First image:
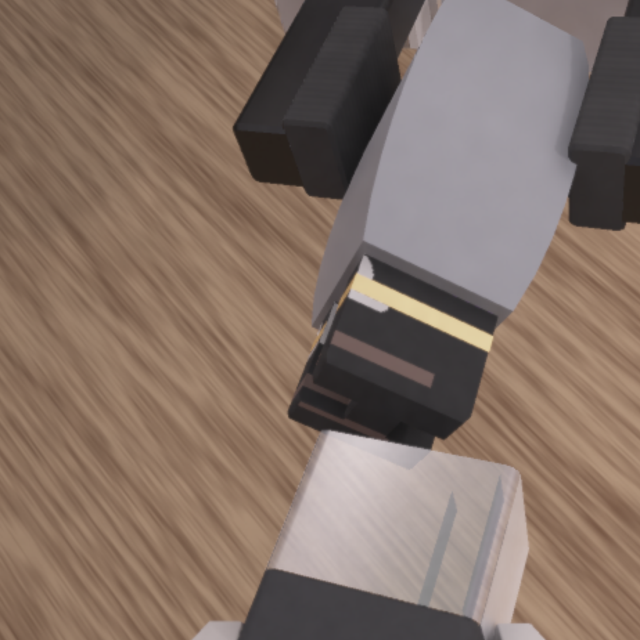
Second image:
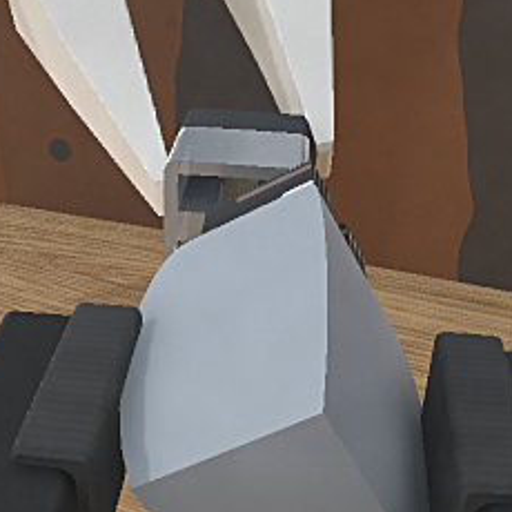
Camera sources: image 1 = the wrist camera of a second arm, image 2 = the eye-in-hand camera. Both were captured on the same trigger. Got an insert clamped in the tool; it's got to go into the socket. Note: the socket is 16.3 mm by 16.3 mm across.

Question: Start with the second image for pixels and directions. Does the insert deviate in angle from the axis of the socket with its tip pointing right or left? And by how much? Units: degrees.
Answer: 2° left

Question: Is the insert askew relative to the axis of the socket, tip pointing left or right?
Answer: Left

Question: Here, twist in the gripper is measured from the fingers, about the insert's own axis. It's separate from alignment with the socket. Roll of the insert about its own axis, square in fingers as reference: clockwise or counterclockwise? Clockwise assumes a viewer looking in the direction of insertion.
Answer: Counterclockwise

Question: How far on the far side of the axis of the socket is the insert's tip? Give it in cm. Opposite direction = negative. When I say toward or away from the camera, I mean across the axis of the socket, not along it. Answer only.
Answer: -0.4

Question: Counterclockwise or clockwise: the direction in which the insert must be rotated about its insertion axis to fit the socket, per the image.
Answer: clockwise
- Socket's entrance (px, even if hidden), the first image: [428, 494]
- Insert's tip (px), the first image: [371, 420]
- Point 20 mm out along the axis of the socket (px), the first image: [477, 340]
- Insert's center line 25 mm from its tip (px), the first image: [430, 243]
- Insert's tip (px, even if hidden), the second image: [285, 230]
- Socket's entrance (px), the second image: [233, 229]
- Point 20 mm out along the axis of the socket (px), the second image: [219, 299]
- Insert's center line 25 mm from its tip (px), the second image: [283, 326]
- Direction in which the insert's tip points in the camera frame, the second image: [0.00, -0.53, 0.85]
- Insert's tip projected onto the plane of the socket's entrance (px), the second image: [286, 213]
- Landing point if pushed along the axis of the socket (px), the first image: [355, 466]
